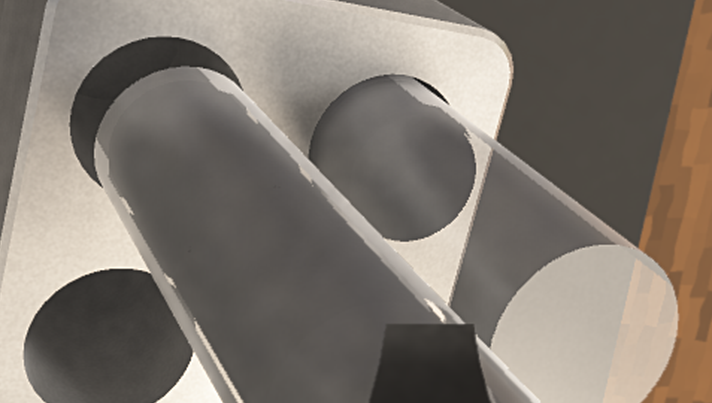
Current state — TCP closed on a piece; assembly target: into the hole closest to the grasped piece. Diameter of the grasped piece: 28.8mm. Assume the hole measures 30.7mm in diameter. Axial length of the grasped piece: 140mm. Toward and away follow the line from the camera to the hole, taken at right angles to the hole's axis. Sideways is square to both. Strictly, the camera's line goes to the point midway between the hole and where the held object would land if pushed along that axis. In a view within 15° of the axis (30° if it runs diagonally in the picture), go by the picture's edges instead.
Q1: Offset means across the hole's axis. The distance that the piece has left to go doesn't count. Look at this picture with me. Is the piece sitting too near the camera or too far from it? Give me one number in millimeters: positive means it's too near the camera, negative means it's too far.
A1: -3.1 mm
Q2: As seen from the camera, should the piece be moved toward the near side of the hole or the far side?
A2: near
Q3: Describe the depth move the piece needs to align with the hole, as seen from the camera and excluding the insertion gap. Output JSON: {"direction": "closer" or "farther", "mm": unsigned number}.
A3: {"direction": "closer", "mm": 3.1}
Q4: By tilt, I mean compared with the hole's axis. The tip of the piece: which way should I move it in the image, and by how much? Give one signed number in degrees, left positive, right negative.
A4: -3°
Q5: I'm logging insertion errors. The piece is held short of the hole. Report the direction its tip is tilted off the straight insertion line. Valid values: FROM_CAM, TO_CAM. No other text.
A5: TO_CAM
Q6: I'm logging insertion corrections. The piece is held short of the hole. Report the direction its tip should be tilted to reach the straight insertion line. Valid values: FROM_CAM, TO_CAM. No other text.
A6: FROM_CAM
